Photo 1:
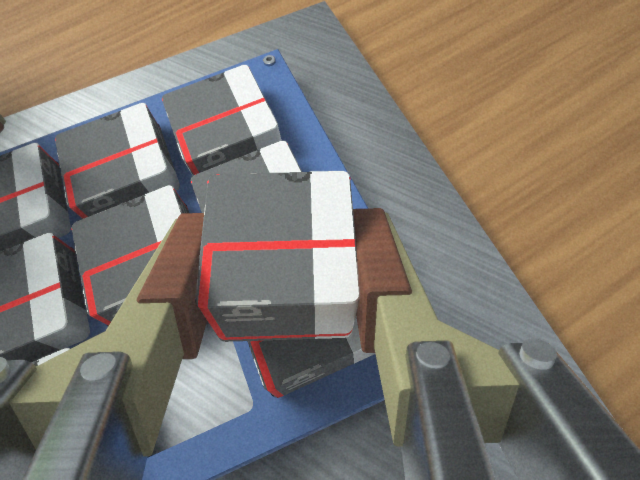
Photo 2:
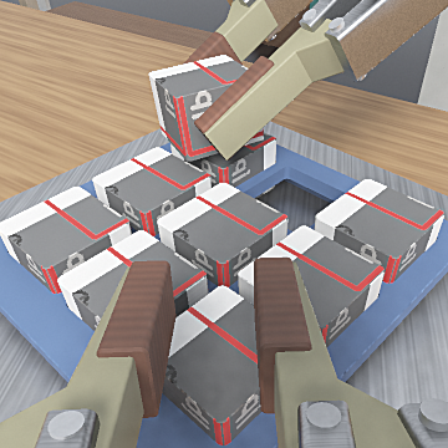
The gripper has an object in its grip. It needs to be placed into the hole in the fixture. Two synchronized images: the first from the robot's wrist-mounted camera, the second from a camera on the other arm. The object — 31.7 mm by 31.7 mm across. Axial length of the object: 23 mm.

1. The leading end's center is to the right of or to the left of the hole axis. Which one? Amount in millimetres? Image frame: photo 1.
30.4 mm right
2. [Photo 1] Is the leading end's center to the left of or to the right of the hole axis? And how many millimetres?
30.4 mm right
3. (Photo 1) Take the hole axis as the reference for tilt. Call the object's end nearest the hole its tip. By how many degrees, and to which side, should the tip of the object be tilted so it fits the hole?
5° to the right
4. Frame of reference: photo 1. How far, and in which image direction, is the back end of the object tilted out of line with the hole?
5° to the right
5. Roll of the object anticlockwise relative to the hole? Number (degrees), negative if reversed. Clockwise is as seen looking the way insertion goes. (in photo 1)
-21
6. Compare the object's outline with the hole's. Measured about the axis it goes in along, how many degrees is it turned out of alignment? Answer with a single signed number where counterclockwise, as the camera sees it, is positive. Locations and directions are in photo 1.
-21 degrees
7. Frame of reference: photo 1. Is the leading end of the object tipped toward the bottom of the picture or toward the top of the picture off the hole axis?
Down
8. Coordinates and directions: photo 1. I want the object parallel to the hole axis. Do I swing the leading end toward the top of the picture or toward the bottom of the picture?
Up
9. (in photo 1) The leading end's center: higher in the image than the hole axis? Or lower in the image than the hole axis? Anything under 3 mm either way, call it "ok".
Higher
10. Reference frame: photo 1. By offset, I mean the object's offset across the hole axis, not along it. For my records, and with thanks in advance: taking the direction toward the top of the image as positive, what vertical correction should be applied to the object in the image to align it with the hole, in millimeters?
-20.8 mm
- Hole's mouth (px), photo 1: (179, 375)
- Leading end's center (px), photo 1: (285, 278)
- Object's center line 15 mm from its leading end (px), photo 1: (281, 250)
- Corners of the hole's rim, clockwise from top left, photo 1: (110, 345), (218, 299), (255, 408), (134, 463)
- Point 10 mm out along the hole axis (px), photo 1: (164, 368)
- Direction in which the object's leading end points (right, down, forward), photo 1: [0.00, 0.48, 0.88]
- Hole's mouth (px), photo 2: (292, 197)
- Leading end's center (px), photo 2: (211, 135)
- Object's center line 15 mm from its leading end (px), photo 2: (205, 96)
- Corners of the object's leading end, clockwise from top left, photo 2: (160, 132), (231, 112), (265, 139), (187, 163)
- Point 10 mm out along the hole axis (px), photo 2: (294, 174)
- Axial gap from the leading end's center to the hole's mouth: 15.4 mm
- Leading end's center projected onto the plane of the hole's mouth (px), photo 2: (213, 170)
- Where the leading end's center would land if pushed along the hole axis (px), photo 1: (293, 298)
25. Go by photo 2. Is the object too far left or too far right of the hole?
left
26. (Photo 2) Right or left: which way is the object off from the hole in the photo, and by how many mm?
Left, 31.3 mm
